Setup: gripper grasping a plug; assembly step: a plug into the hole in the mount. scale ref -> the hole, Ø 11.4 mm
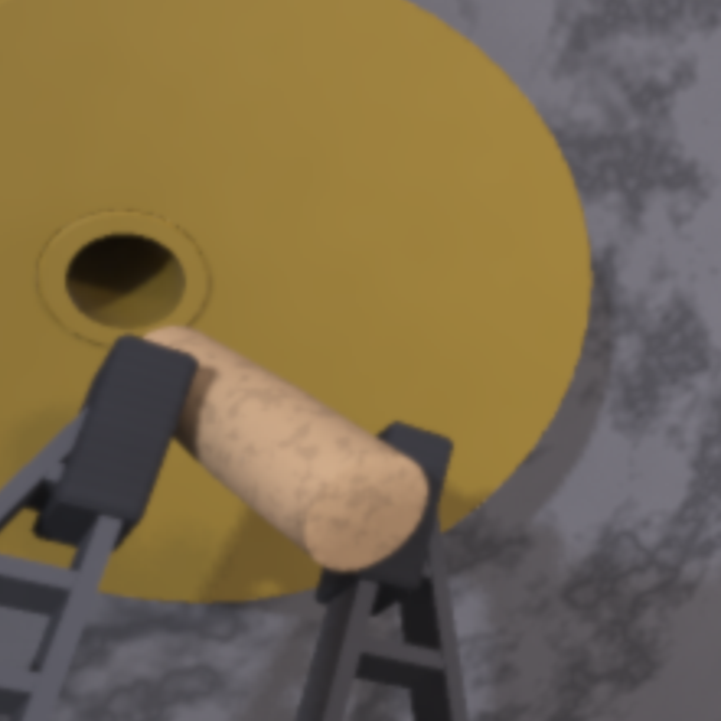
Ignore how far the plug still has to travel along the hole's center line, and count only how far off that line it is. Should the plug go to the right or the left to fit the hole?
It should go to the right.
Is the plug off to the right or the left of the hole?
It's off to the left.
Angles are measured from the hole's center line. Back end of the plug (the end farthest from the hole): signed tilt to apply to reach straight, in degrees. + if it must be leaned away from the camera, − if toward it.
-14°
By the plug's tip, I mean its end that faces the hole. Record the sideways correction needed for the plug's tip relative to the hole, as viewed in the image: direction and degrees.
Right, 14°
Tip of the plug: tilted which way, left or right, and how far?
14° to the left
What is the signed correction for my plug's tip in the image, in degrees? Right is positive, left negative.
14°
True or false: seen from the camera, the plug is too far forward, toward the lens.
False
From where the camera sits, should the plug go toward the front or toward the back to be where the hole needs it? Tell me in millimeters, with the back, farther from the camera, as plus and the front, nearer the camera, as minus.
-0.7 mm
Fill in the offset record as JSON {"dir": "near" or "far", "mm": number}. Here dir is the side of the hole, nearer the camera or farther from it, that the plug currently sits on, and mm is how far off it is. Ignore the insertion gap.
{"dir": "far", "mm": 0.7}
